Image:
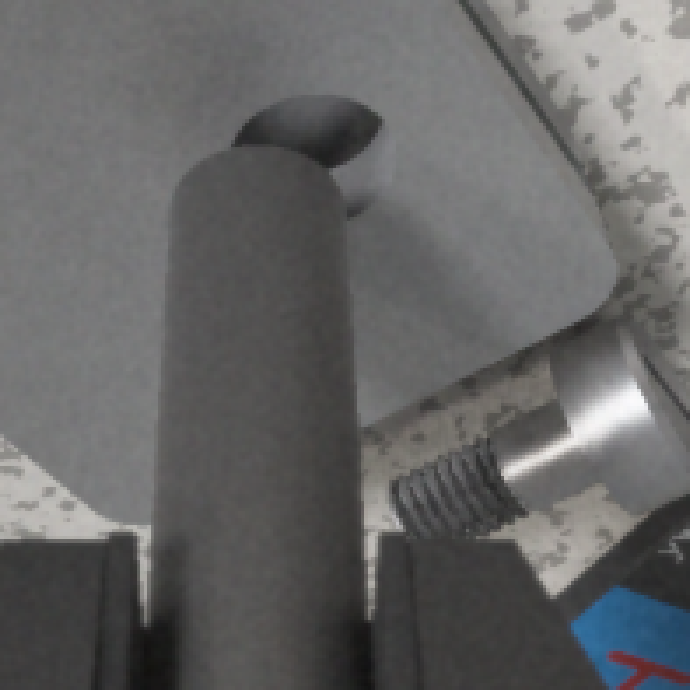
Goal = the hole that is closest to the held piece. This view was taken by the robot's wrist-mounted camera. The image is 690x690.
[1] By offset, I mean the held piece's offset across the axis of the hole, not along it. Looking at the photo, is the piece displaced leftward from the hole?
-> Yes
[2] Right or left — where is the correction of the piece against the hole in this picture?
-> Right
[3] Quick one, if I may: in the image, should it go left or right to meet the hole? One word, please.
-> right
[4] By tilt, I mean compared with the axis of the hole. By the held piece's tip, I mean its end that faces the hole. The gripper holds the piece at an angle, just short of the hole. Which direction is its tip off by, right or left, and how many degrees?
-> Right, 4.2 degrees
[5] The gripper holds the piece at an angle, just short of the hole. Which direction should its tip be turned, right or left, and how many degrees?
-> Left, 4.2 degrees
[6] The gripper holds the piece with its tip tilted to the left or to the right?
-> The tip is tilted to the right.
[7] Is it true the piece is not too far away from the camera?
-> Yes
